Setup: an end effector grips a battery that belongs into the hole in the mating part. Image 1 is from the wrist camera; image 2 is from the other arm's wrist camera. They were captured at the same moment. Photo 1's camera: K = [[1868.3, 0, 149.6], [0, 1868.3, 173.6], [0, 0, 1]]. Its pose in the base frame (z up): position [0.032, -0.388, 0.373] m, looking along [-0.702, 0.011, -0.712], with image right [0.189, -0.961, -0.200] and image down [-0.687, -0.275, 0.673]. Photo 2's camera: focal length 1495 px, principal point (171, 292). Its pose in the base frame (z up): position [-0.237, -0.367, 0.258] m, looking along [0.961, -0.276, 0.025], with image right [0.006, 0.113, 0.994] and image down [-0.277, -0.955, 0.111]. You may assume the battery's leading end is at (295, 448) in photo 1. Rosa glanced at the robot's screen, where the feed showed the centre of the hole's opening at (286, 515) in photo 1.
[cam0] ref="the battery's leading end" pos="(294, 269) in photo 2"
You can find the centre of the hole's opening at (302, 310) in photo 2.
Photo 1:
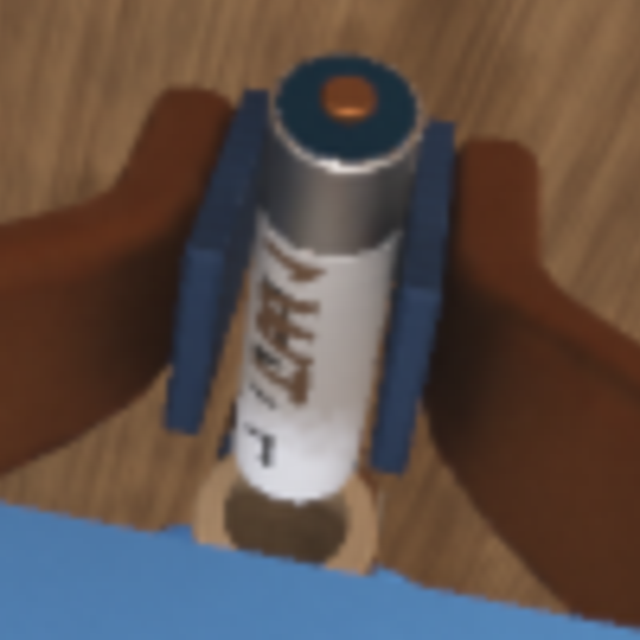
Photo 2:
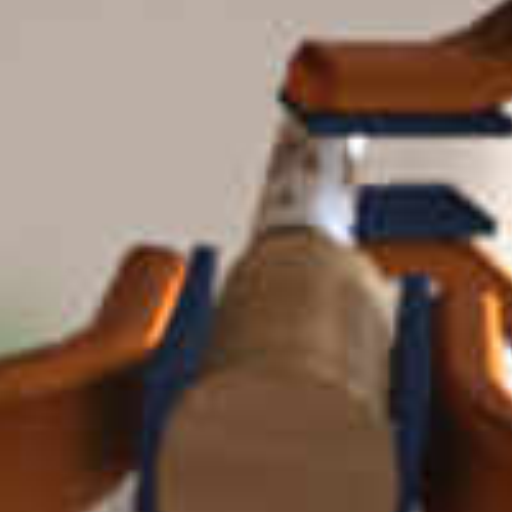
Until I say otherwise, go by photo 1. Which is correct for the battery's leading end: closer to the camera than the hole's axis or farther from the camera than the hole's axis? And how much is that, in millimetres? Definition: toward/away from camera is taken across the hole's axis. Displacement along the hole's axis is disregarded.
farther, 1.4 mm

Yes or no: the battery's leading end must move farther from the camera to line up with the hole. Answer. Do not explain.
no
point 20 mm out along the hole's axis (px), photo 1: (305, 392)
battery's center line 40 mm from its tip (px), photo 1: (341, 144)
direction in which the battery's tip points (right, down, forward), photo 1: [-0.02, 0.63, 0.77]
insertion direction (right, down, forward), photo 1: [-0.02, 0.63, 0.77]
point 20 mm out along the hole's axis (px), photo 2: (314, 233)
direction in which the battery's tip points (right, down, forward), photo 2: [-0.14, 0.40, -0.91]
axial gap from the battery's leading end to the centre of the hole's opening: 9.0 mm
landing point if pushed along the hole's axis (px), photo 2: (288, 306)
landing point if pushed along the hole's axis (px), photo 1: (287, 501)
